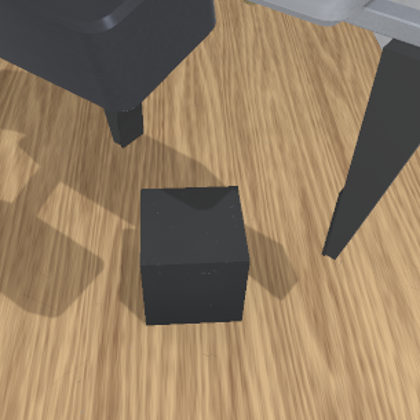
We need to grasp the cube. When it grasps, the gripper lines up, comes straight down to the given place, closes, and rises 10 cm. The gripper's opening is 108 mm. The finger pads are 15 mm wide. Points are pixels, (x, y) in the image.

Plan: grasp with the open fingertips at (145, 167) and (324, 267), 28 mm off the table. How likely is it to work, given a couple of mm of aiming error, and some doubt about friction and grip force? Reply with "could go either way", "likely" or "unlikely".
unlikely
